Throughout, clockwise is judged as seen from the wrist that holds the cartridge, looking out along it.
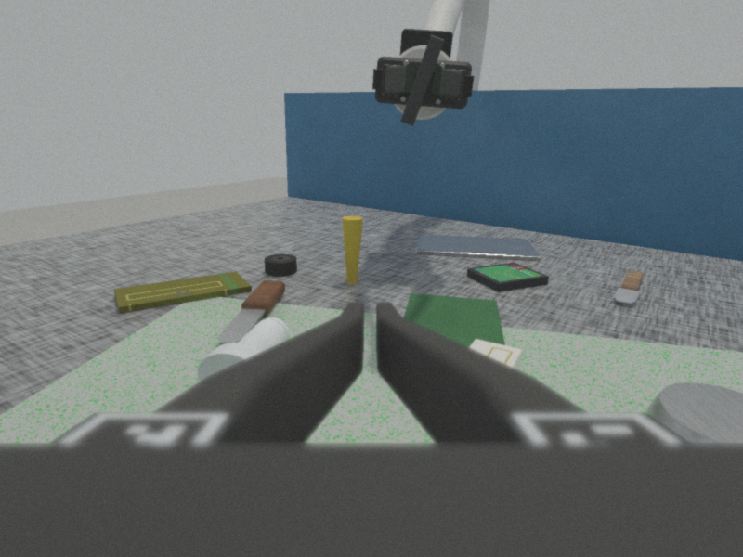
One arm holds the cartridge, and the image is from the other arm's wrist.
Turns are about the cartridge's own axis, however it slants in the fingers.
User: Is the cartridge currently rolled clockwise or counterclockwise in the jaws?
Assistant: counterclockwise
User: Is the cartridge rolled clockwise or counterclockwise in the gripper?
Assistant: counterclockwise
